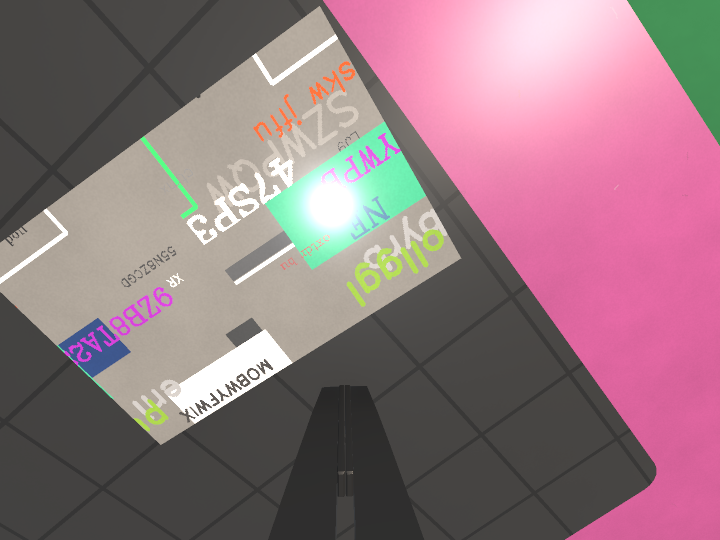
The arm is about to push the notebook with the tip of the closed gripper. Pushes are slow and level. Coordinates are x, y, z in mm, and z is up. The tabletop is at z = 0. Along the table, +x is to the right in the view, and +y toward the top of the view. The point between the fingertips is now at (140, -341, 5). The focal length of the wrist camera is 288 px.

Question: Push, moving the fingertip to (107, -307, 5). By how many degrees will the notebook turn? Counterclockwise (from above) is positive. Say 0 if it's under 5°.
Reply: -14

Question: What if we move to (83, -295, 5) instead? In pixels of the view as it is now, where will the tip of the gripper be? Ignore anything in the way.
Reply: (183, 288)

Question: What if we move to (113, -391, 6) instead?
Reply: (285, 496)

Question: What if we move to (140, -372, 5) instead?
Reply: (345, 457)
